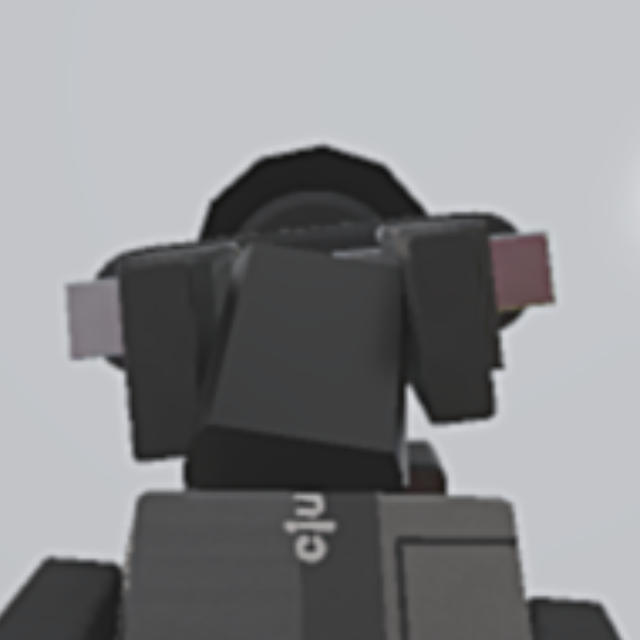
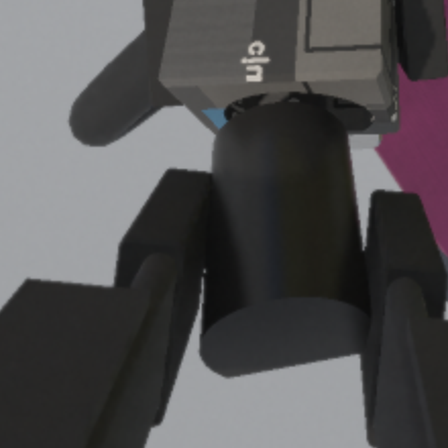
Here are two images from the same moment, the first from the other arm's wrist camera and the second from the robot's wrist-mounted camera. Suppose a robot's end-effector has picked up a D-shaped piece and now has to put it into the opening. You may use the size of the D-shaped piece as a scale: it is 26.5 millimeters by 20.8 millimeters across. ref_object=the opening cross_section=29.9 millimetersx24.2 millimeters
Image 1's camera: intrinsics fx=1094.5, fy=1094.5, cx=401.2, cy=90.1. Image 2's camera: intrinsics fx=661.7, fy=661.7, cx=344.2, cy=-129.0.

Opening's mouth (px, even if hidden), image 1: (320, 530)
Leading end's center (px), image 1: (293, 482)
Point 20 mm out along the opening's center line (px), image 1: (316, 368)
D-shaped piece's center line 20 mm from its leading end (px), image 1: (310, 362)
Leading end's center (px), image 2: (281, 147)
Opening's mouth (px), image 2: (298, 118)
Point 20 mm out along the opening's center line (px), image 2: (291, 230)
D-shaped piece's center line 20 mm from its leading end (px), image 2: (284, 250)
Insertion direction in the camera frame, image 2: [0.02, -0.79, 0.62]
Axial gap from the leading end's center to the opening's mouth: 6 mm
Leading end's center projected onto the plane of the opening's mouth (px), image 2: (283, 118)
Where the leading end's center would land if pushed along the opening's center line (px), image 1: (293, 530)

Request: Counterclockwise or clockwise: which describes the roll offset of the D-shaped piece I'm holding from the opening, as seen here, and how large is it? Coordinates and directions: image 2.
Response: Clockwise, 3°.

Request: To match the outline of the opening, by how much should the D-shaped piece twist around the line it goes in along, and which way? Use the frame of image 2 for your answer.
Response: Anticlockwise, 3°.

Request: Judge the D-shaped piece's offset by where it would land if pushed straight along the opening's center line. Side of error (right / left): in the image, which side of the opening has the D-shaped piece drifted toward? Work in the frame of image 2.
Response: Left

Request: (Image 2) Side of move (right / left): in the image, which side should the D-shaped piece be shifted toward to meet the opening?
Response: Right

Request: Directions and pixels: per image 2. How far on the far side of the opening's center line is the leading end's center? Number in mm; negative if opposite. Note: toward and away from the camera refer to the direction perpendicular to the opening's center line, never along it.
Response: 0

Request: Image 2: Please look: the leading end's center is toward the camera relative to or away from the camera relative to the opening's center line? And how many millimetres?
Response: 0 mm

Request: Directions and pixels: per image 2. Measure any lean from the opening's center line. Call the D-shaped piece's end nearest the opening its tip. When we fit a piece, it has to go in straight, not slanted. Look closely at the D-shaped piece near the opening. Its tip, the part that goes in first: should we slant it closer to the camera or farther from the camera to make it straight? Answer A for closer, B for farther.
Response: A

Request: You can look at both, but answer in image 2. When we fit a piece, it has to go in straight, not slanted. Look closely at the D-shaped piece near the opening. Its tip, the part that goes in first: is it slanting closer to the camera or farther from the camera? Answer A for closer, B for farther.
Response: B
